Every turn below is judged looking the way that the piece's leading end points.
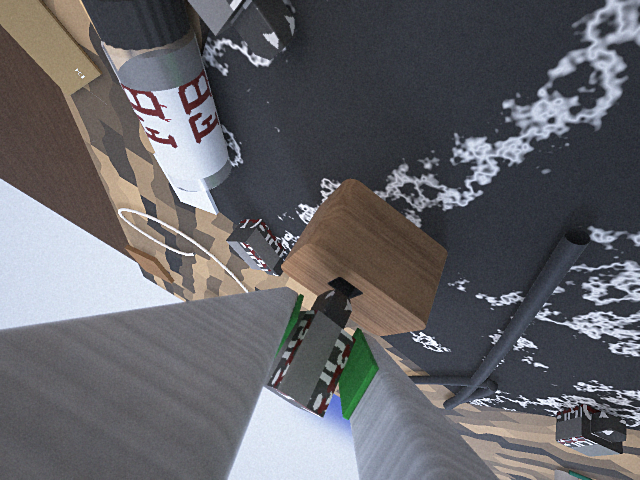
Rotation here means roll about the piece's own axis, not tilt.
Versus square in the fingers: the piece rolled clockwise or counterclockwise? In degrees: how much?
21° clockwise

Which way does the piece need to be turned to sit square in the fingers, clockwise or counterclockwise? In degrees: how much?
21° counterclockwise
